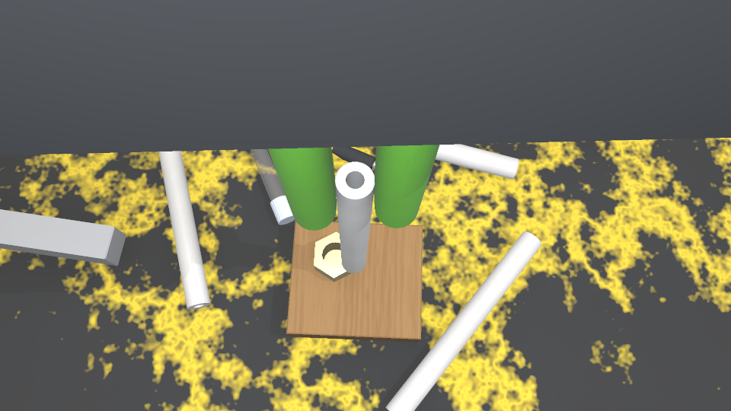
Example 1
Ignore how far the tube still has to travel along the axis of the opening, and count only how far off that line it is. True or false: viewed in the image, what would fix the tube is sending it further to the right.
False

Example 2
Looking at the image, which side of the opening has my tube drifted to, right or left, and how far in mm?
Right, 8.7 mm

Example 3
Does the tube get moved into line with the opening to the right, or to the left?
left

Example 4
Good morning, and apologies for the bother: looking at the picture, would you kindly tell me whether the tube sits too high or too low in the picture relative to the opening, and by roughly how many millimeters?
Too low, by 3.4 mm
